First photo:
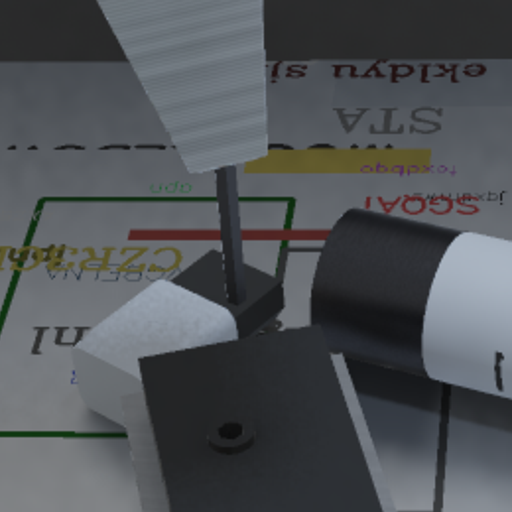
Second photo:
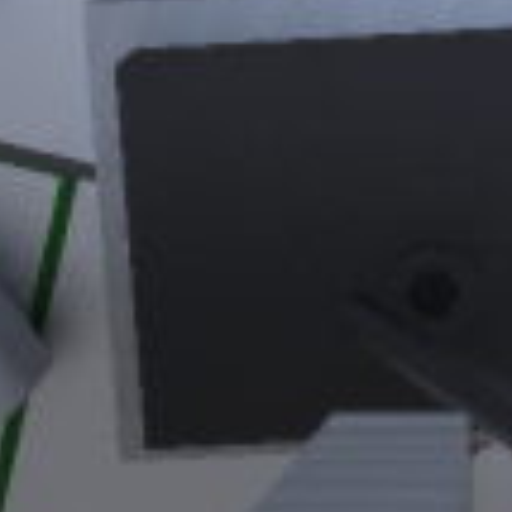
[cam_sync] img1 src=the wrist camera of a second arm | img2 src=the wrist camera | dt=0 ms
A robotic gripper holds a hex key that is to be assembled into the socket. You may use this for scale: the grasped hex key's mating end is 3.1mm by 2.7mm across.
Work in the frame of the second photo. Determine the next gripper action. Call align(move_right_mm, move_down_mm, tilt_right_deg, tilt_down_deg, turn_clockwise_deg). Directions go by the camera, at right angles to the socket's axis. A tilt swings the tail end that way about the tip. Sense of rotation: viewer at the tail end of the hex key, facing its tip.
align(4.4, 3.5, -22, 0, -4)
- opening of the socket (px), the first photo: (230, 430)
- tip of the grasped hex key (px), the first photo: (236, 297)
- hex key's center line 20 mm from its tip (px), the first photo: (229, 221)
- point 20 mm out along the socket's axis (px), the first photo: (216, 326)
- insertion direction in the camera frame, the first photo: [0.05, 0.74, 0.67]
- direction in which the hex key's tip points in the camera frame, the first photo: [-0.03, 0.45, 0.89]
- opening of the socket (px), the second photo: (433, 294)
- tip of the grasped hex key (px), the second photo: (354, 312)
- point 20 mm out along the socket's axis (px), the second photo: (422, 360)
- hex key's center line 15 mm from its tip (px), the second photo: (431, 363)
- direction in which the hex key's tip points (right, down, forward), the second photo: [-0.36, -0.12, 0.92]
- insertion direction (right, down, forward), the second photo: [0.00, -0.14, 0.99]
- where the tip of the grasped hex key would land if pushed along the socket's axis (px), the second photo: (372, 247)
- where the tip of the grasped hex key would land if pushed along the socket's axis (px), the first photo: (250, 407)
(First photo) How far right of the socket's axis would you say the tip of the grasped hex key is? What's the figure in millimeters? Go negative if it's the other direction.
3.4
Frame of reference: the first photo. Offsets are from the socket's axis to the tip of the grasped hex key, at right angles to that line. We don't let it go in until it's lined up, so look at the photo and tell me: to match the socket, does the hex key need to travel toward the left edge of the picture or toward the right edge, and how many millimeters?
Toward the left edge, 3.4 mm
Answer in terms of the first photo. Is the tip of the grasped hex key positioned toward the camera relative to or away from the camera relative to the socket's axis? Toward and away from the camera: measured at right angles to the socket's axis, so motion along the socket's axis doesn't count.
away
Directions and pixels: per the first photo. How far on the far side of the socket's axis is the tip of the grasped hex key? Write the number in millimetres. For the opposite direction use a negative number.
4.5
